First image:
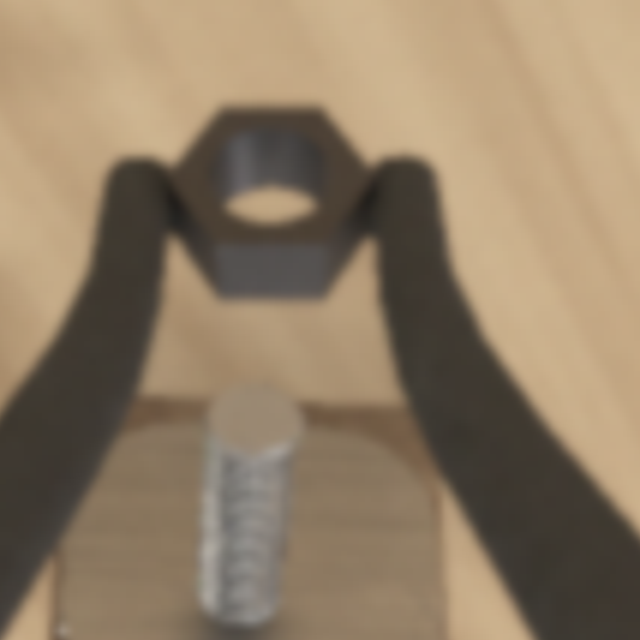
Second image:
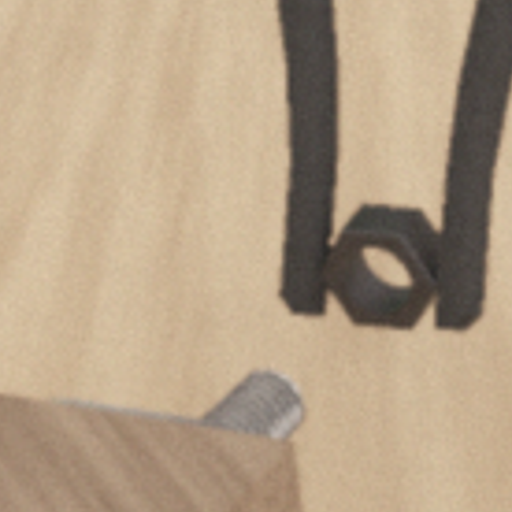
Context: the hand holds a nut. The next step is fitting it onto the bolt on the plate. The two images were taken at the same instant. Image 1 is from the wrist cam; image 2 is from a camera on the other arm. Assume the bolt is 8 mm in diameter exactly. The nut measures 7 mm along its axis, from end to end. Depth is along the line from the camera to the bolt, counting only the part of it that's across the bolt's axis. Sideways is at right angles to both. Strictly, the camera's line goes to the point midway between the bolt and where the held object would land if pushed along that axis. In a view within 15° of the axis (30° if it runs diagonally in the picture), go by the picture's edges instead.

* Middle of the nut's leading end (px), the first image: [271, 234]
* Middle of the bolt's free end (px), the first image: [254, 417]
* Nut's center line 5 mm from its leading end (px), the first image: [270, 190]
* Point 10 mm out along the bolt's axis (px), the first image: [262, 340]
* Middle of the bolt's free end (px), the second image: [274, 400]
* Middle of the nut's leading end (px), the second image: [375, 281]
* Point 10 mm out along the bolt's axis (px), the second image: [318, 357]
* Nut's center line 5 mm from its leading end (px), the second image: [391, 261]
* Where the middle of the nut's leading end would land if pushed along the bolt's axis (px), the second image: [270, 381]
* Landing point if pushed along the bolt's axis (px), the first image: [252, 439]
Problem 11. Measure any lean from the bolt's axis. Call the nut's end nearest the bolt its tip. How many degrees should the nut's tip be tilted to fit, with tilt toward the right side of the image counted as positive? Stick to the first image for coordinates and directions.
-4°
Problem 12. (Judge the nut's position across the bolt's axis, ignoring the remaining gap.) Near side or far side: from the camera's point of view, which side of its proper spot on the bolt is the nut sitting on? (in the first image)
Near side
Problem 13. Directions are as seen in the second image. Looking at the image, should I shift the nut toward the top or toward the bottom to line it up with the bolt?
Shift it toward the bottom of the image.
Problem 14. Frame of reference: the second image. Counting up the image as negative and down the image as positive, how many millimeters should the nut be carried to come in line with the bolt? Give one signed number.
+2 mm
